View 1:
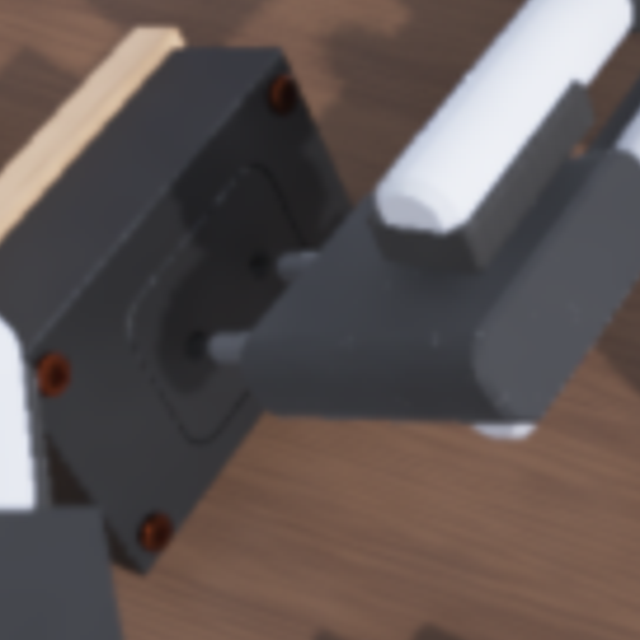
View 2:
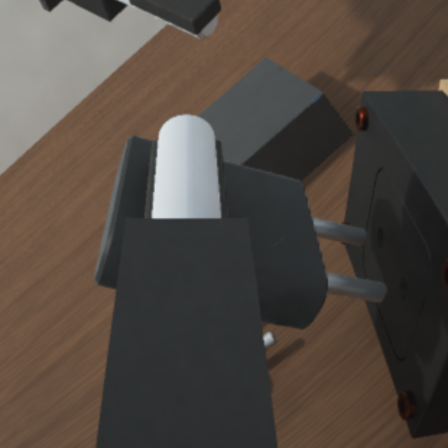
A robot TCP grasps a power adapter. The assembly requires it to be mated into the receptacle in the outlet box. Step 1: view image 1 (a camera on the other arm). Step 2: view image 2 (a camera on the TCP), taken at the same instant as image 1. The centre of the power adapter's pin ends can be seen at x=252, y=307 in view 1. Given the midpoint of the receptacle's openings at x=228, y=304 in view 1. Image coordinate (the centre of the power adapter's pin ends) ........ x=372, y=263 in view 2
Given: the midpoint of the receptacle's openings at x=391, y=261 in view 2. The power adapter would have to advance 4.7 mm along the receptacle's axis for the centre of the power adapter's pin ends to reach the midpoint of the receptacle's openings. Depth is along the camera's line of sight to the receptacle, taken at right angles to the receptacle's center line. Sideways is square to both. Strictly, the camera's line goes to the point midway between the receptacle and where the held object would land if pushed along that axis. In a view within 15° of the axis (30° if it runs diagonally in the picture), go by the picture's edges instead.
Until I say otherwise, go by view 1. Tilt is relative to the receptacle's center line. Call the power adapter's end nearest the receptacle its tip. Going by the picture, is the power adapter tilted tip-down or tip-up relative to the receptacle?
tip-down

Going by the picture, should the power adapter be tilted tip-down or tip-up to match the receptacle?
tip-up

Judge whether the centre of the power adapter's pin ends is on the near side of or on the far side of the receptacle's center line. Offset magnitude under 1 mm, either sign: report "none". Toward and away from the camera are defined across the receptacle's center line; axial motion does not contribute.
none

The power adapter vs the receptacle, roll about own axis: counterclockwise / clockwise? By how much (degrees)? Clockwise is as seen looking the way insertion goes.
clockwise, 3 degrees

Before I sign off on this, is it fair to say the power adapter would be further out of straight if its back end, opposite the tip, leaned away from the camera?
No

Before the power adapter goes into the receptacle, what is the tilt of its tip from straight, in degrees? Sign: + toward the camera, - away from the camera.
-14°

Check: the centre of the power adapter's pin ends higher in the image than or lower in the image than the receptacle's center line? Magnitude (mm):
higher, 0.2 mm

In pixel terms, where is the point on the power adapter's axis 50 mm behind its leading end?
x=512, y=286

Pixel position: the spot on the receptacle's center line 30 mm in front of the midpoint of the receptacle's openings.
x=392, y=337

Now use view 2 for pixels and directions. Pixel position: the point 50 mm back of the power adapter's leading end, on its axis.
x=158, y=214

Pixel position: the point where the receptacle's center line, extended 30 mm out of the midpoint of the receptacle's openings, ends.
x=262, y=269

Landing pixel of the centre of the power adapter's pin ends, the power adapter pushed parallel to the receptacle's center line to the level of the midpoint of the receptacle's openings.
x=391, y=262

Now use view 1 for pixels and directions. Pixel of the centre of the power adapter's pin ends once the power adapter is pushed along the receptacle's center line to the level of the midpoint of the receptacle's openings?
x=229, y=303
